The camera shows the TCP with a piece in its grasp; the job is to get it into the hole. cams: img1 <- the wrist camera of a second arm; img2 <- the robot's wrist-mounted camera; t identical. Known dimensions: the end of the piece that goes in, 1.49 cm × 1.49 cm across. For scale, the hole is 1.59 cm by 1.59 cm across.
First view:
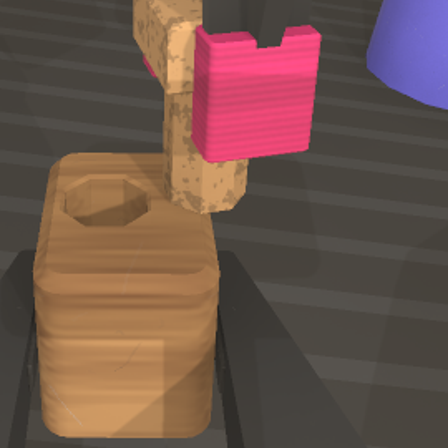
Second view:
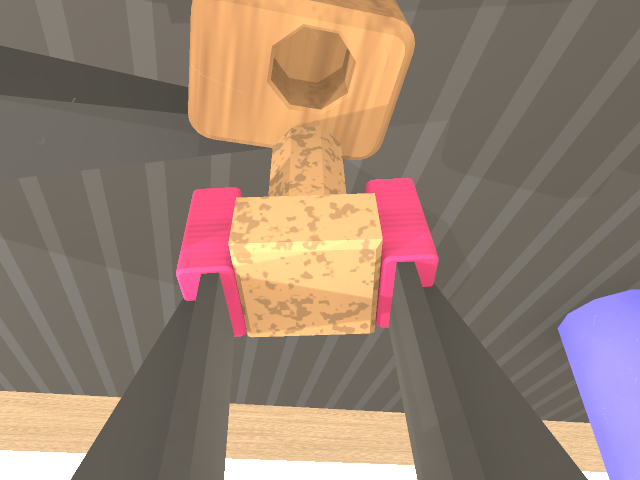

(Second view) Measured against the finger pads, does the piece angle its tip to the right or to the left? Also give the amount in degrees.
right, 2°

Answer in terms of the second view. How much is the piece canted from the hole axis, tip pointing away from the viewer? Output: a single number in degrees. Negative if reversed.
+1

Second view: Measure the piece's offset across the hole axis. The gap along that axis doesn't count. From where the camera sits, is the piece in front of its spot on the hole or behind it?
behind

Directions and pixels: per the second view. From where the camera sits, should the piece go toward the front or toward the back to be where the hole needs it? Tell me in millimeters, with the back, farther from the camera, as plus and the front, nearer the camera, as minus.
-19.0 mm

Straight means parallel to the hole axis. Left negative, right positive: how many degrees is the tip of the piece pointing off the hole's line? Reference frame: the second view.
2°

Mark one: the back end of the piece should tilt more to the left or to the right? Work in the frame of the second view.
right
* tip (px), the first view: (203, 189)
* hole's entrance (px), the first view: (105, 198)
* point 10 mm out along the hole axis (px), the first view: (105, 154)
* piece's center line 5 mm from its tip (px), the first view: (204, 168)
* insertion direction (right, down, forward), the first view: [0.01, 0.91, 0.41]
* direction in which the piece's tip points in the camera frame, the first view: [0.01, 0.89, 0.45]
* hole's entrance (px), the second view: (313, 72)
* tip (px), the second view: (307, 156)
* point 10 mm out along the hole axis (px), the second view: (315, 96)
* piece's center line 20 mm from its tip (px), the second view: (307, 213)
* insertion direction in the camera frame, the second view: [-0.06, -0.69, 0.73]
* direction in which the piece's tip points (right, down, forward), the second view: [-0.02, -0.68, 0.73]
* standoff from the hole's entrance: 0.4 mm
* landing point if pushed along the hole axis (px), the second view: (307, 155)
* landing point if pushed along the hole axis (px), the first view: (203, 191)

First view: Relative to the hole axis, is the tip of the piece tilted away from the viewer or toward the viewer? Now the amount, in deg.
away, 2°

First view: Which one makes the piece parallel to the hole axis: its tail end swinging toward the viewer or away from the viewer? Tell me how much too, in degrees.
away, 2°
